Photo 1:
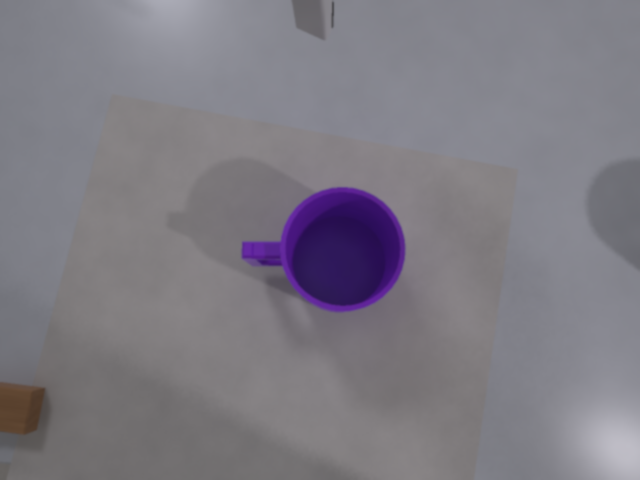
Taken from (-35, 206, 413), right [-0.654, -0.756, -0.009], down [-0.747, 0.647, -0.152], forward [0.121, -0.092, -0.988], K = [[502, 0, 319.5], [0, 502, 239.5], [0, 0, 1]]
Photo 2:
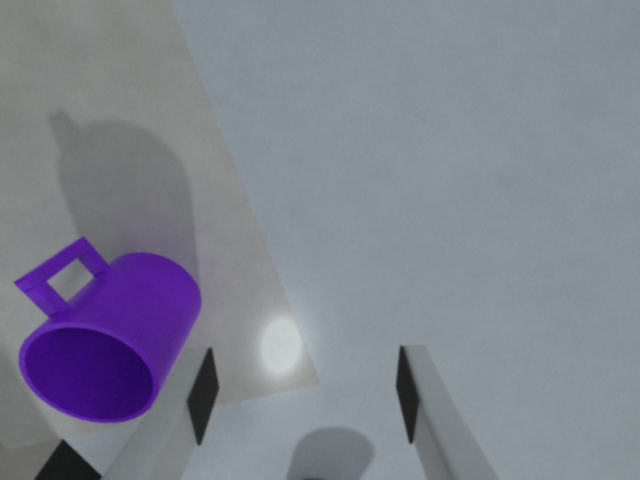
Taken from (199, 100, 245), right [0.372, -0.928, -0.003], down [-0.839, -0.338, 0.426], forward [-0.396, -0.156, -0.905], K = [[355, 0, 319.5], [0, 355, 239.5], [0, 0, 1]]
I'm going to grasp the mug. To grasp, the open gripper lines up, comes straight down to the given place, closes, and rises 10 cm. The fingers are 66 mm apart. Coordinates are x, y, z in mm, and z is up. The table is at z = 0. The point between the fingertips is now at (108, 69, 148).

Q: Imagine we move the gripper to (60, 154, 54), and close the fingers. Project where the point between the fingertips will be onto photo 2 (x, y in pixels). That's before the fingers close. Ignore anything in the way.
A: (155, 267)

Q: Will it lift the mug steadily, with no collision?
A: No
